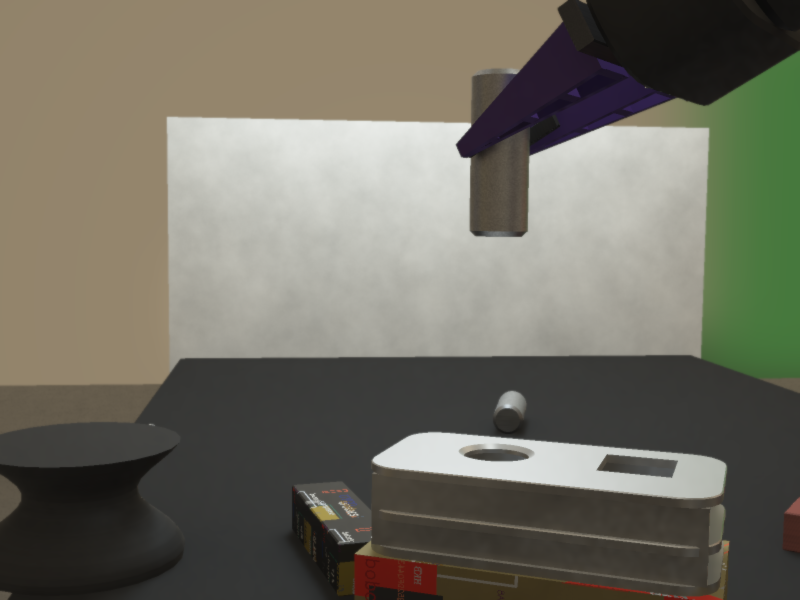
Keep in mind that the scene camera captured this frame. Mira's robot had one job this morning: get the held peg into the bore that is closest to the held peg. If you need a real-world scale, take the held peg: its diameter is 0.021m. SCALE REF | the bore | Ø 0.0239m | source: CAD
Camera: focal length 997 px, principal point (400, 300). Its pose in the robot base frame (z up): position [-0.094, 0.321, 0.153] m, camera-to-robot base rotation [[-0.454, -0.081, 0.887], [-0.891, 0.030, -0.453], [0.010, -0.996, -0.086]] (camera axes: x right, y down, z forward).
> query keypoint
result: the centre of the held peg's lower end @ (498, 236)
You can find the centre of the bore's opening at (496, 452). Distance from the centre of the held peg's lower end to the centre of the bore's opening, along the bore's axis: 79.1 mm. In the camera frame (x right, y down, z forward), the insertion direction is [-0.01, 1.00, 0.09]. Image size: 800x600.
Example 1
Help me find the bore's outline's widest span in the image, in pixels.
65

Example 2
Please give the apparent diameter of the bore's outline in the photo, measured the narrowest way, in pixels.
15

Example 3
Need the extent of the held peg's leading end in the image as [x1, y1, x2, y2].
[474, 235, 521, 237]

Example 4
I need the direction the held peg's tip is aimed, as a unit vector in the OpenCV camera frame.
[-0.01, 1.00, 0.09]

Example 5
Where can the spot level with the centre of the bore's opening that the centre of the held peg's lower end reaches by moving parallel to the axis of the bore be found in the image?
(494, 452)

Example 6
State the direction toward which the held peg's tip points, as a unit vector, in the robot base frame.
[0.00, 0.00, -1.00]

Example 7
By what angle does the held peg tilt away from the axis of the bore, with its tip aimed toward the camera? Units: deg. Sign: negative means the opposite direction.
0

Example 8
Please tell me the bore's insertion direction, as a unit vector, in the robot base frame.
[0.00, 0.00, -1.00]

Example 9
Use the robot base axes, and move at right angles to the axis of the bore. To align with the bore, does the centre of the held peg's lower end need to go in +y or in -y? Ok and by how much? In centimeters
0.11 cm -y
